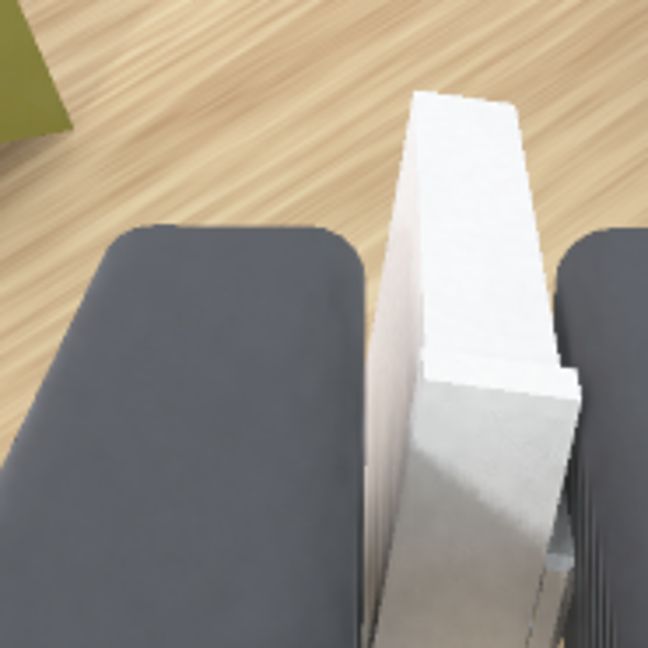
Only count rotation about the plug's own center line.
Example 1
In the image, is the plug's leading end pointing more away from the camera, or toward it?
away
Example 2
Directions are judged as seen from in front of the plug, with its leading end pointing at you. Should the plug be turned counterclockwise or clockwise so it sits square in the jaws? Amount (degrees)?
clockwise, 8.5°
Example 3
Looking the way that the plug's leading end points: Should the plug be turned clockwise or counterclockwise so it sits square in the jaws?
counterclockwise
